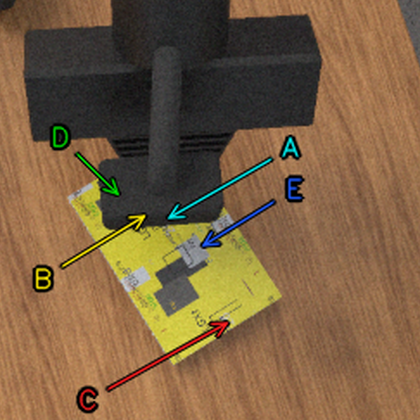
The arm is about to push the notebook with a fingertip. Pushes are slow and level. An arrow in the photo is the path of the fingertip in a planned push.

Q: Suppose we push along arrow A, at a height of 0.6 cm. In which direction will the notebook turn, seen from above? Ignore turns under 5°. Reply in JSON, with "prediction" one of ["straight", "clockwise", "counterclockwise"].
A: {"prediction": "counterclockwise"}
